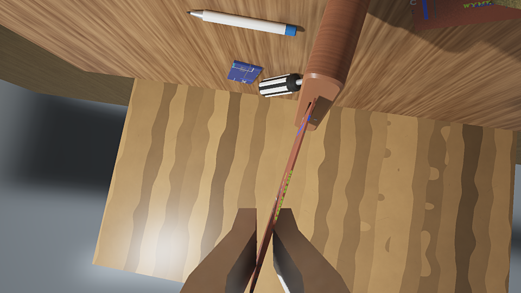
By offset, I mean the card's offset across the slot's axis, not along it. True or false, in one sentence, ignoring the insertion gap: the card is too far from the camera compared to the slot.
False, it is not too far from the camera.
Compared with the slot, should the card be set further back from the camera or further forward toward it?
Further back
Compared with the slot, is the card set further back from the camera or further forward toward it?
Further forward
